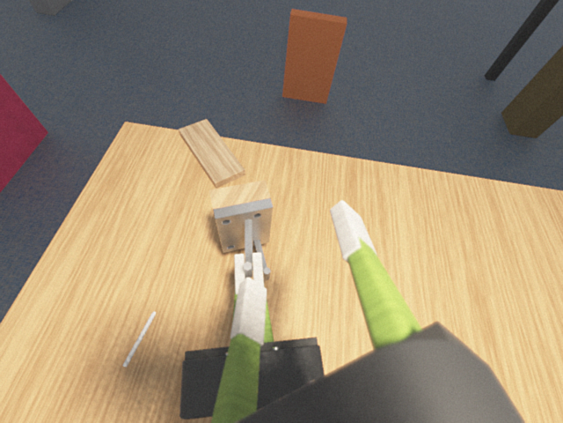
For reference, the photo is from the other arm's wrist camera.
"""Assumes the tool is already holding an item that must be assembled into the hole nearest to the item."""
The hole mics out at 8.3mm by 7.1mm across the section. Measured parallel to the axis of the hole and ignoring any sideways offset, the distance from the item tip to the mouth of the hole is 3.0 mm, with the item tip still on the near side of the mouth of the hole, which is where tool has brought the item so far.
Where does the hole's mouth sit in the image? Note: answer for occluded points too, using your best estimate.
(257, 215)

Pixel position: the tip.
(248, 220)

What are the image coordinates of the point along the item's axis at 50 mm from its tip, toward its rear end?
(248, 271)

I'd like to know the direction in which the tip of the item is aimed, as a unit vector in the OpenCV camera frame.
[-0.06, -0.86, 0.50]

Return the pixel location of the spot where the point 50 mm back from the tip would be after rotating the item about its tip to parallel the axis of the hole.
(261, 269)

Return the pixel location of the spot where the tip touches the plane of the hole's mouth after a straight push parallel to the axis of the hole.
(247, 218)

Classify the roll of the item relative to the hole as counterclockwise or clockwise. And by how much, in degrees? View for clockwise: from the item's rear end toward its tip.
Can't tell exactly from this view: somewhere between 30° clockwise and 27° counterclockwise. I'd look again from closer, or from another side.

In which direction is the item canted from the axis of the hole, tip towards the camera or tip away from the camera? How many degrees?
away, 1°

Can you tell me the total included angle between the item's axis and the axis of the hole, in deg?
12°
